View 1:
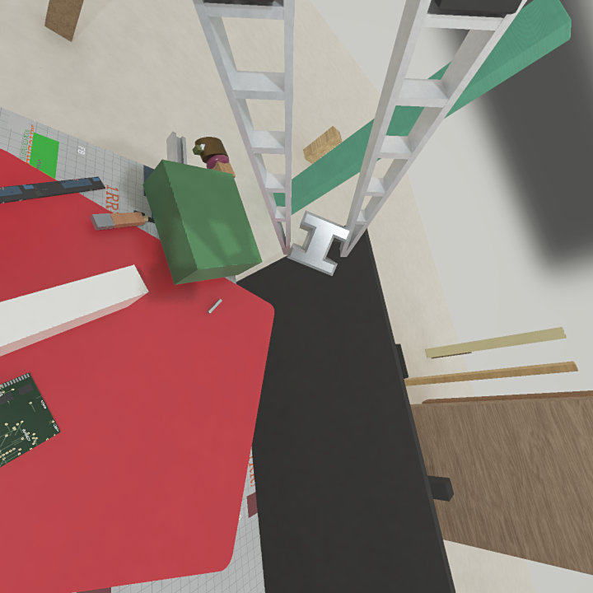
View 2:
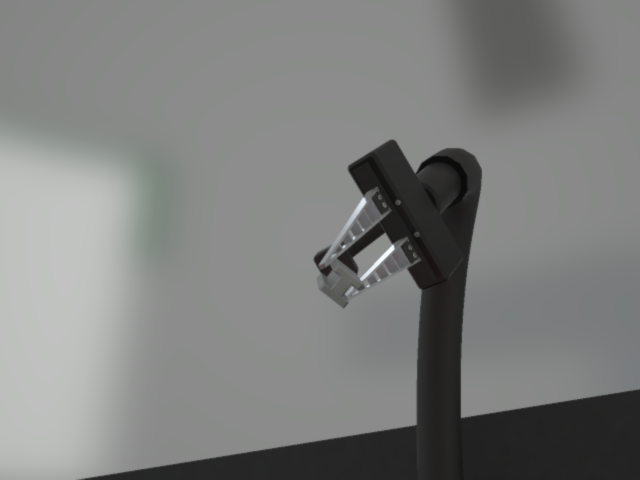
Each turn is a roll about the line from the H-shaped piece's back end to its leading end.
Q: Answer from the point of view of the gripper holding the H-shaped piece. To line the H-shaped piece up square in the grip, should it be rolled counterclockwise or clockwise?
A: Counterclockwise
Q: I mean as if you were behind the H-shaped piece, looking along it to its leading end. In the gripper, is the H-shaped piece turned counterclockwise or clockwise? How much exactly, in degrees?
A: Clockwise, 20 deg
